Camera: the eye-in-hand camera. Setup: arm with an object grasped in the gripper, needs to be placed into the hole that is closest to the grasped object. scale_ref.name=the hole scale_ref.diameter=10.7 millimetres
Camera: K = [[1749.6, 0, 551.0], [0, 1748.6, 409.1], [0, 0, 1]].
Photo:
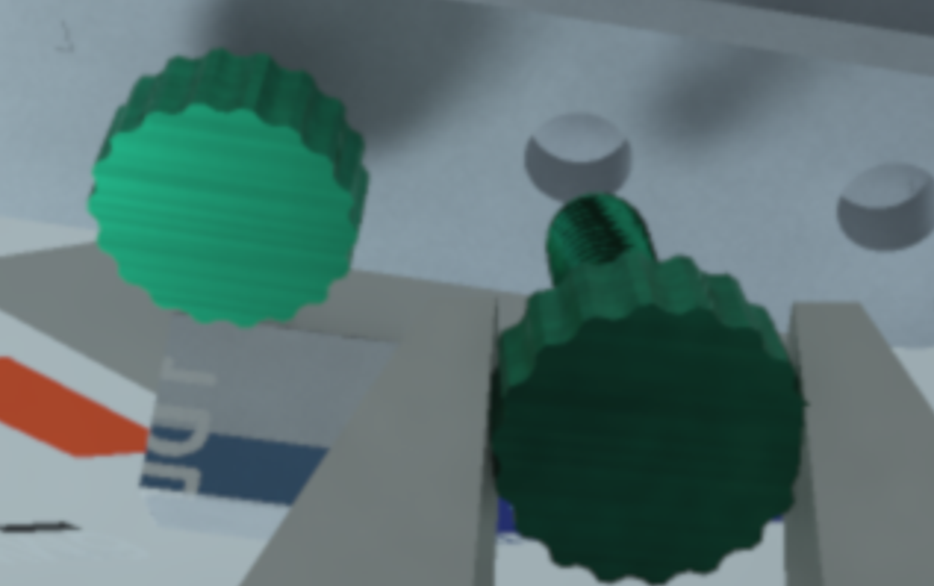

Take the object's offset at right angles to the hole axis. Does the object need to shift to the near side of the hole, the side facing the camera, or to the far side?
near
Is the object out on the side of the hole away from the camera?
Yes
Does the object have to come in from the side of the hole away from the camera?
Yes
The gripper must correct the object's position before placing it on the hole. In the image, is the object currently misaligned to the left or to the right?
To the right
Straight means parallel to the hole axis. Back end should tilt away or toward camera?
away
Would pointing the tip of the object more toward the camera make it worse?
No
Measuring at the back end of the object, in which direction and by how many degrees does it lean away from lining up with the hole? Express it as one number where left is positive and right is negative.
-6°
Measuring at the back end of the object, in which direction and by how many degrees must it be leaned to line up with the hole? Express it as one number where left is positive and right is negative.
+6°
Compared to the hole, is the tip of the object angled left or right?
Left.
